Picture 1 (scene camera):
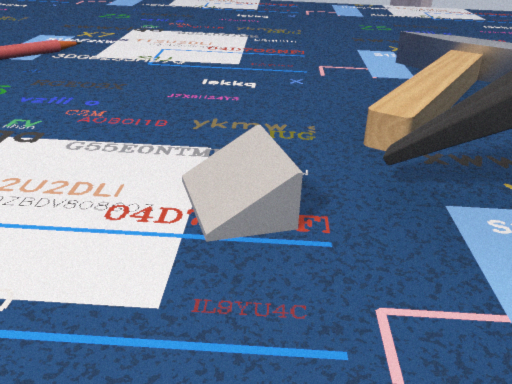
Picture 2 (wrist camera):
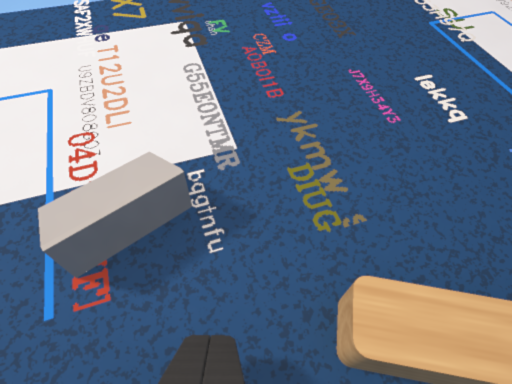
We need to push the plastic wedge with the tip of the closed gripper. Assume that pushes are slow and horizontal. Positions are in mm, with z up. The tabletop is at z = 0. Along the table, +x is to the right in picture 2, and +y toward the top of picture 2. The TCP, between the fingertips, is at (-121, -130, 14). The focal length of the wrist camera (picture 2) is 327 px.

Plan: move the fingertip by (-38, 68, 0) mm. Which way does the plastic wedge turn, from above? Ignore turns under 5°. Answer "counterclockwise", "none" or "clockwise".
counterclockwise
